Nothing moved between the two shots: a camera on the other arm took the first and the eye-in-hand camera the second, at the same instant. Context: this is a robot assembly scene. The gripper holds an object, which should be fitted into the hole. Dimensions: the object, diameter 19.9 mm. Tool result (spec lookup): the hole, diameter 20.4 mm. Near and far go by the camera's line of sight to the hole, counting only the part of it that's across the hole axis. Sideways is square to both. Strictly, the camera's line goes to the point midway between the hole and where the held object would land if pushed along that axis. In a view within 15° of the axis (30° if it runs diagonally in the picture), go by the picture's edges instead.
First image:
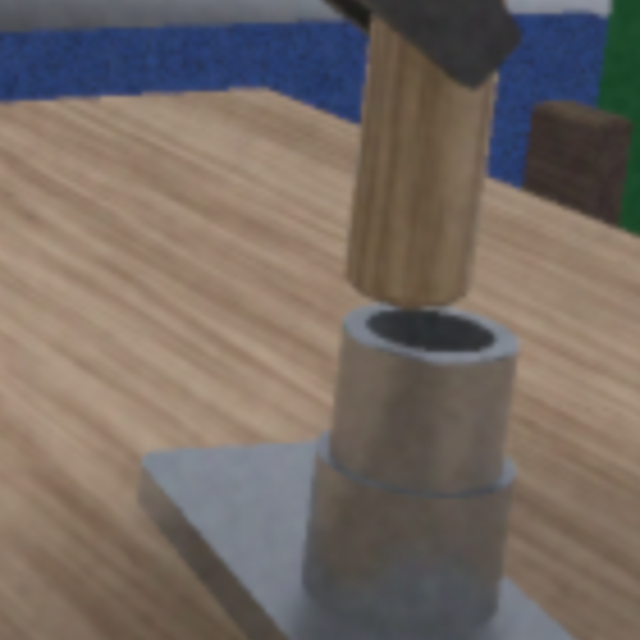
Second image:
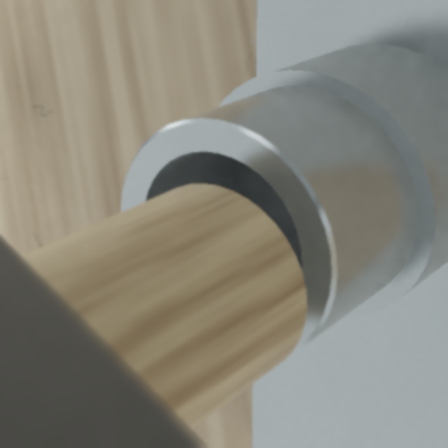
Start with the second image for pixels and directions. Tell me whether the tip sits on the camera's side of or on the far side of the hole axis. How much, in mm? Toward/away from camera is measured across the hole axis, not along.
camera's side, 4 mm
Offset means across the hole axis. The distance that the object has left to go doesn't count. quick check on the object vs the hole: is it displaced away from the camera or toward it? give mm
toward the camera, 4 mm
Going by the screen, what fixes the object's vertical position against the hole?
Bring it higher
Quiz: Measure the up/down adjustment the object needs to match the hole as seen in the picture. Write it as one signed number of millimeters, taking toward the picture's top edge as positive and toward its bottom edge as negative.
+3 mm
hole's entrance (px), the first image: (430, 330)
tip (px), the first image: (405, 292)
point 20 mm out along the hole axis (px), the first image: (445, 208)
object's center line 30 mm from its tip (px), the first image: (427, 106)
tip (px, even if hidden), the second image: (227, 271)
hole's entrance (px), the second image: (217, 240)
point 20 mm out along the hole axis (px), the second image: (110, 296)
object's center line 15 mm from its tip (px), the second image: (144, 319)
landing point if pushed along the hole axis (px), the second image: (258, 254)
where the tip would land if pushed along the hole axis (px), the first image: (401, 330)
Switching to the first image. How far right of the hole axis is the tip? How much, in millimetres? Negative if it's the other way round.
-5
